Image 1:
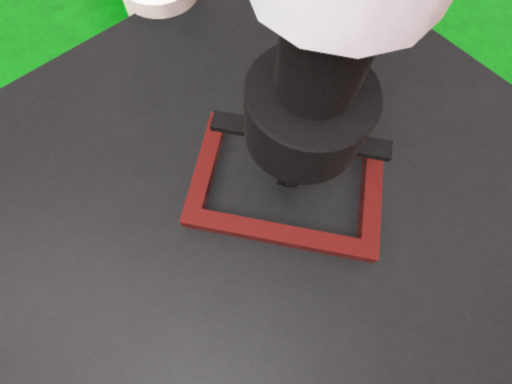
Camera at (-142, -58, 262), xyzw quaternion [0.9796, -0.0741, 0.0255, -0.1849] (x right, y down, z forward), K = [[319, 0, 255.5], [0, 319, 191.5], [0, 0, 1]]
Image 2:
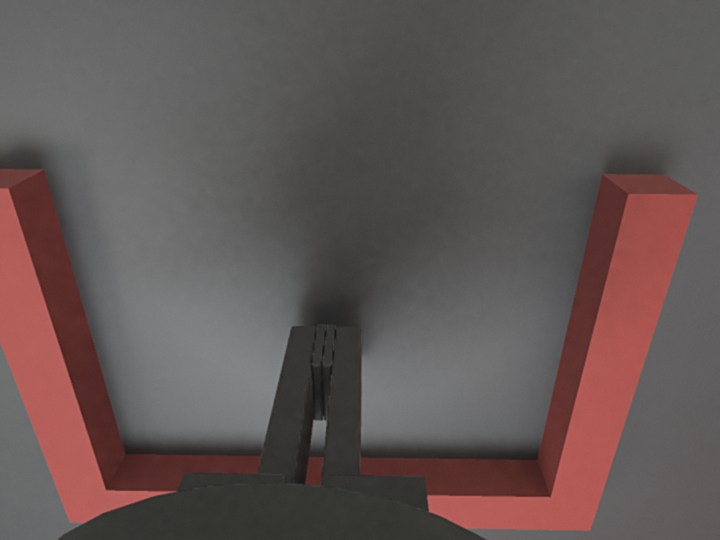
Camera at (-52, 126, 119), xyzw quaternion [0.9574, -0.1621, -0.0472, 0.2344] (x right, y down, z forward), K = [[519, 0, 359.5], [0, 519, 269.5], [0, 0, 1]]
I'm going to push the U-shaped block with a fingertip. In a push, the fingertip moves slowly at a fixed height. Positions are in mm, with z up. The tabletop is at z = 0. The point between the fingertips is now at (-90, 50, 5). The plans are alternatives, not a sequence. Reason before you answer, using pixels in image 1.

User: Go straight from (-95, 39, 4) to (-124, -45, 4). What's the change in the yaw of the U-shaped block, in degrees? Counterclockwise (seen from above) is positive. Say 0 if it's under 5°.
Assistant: Center of mass: (283, 201)
Path: (285, 190) to (267, 295)
The line of the push goes through the center of mass.
That leaves almost no lever to turn it.
Answer: 0

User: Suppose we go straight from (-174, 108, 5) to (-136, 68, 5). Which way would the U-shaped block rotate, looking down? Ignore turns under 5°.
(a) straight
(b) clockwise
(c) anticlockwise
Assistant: Center of mass: (283, 201)
Path: (187, 133) to (233, 167)
Looking along the push, its line passes 1 mm right of the center of mass.
That leaves almost no lever to turn it.
Answer: a

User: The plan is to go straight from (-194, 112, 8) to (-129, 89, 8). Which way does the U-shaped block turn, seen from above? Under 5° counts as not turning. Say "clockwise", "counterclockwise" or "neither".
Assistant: Center of mass: (283, 201)
Path: (164, 131) to (238, 144)
Looking along the push, its line passes 47 mm left of the center of mass.
Pushing on the left turns it clockwise.
Answer: clockwise

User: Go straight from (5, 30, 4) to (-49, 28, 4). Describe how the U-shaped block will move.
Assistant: Center of mass: (283, 201)
Path: (397, 184) to (338, 194)
Looking along the push, its line passes 2 mm left of the center of mass.
That leaves almost no lever to turn it.
Answer: It slides along with almost no turn.

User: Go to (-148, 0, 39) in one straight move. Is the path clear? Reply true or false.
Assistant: Path of the gripper's tip: (288, 178) to (227, 233)
Height above the table: 5 mm to 39 mm
Nothing is in the way.
Answer: true
